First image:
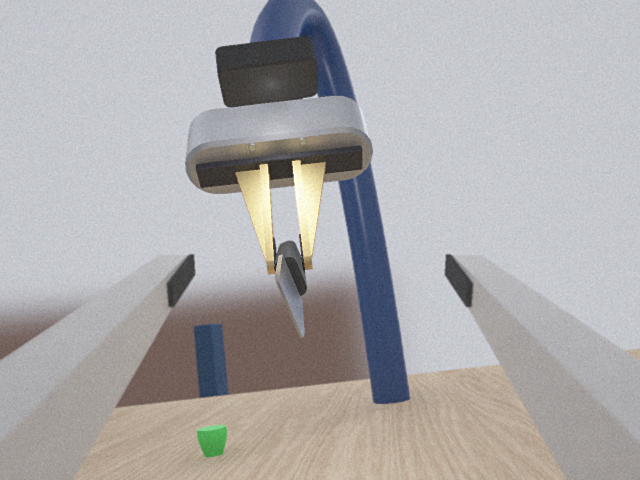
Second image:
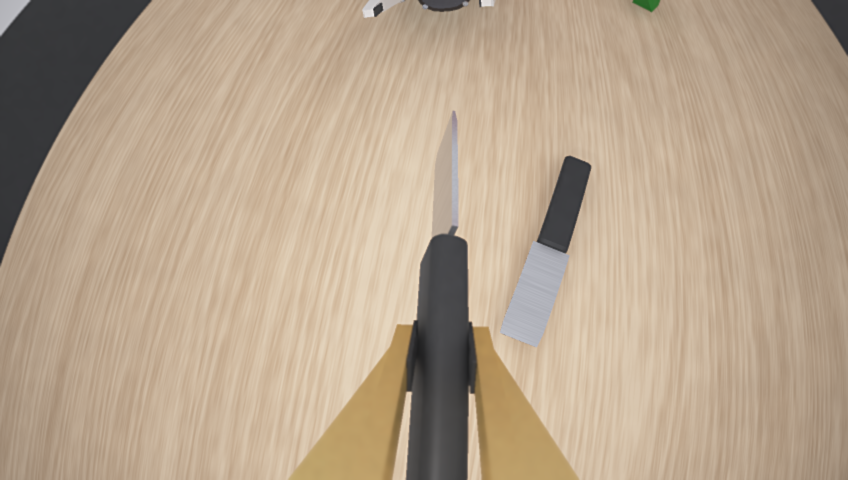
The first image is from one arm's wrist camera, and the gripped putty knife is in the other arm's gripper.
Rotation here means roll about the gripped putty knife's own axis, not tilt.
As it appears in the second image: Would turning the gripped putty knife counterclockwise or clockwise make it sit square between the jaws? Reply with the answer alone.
counterclockwise
